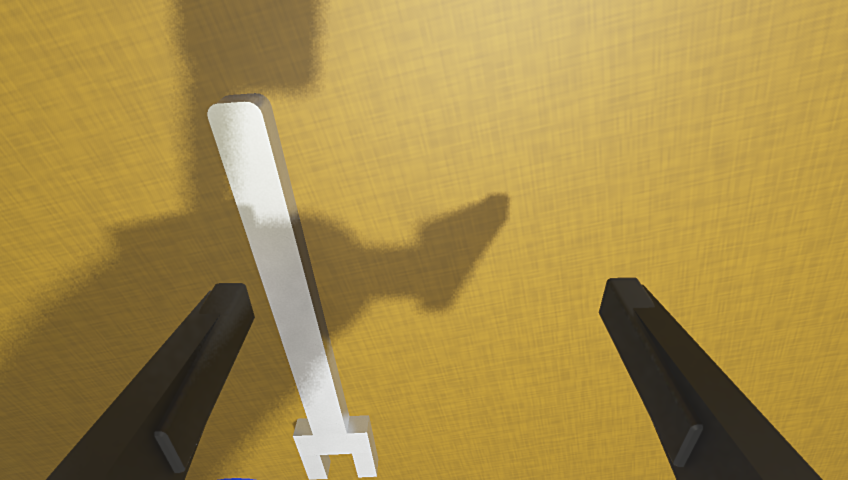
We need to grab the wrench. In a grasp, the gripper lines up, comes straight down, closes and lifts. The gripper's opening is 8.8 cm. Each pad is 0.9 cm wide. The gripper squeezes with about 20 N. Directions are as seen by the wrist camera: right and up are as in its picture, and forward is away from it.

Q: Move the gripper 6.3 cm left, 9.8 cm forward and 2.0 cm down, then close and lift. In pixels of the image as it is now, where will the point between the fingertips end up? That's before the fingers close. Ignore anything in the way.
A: (290, 313)

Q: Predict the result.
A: It's held firmly, and lifts cleanly.
